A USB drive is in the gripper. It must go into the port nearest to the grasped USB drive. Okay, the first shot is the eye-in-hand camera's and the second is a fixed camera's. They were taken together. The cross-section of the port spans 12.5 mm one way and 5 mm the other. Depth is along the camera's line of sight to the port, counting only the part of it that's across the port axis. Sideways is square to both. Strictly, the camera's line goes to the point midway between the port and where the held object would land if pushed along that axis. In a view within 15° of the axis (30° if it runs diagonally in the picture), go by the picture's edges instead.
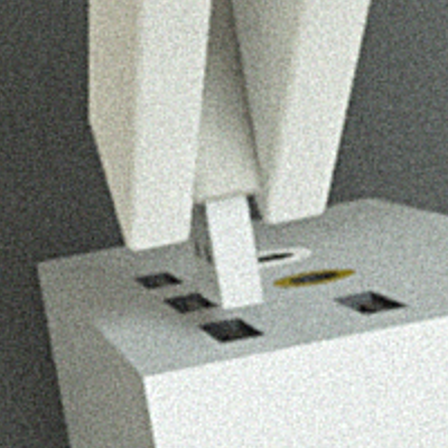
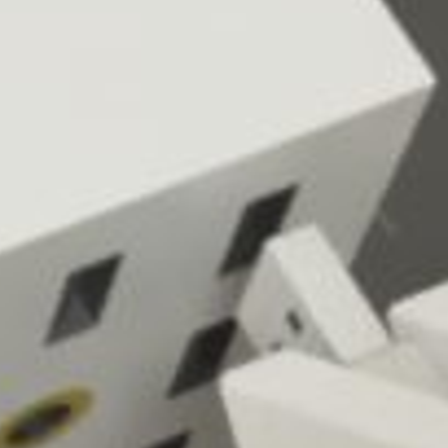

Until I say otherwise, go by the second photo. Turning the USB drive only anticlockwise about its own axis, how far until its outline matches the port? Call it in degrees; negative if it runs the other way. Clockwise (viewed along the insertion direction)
0
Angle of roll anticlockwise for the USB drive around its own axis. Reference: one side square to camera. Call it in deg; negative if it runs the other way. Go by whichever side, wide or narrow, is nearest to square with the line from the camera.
-26
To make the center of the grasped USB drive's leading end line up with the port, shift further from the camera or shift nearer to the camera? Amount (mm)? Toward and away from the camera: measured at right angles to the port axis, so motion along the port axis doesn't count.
Further, 0.5 mm
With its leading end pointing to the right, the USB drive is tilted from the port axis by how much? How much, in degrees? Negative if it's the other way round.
0
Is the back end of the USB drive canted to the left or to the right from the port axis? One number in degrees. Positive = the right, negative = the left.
0
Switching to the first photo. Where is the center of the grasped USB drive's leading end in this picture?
[231, 299]
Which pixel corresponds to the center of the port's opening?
[230, 330]
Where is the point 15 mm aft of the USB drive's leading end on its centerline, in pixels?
[208, 165]
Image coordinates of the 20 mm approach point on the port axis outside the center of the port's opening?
[199, 152]
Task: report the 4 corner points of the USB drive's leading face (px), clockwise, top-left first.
[199, 295], [238, 288], [264, 303], [223, 311]
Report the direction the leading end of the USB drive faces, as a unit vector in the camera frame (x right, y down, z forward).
[0.18, 0.98, 0.09]
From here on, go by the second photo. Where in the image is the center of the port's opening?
[257, 231]
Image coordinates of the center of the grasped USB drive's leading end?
[273, 267]
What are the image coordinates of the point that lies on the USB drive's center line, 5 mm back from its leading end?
[307, 320]
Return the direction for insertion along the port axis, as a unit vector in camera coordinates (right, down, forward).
[-0.40, -0.74, 0.55]
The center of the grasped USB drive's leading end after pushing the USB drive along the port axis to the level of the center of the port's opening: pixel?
[250, 232]
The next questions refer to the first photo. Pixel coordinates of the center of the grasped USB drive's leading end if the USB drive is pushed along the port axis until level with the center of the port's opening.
[236, 329]
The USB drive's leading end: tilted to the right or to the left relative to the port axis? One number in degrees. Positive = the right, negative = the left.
0
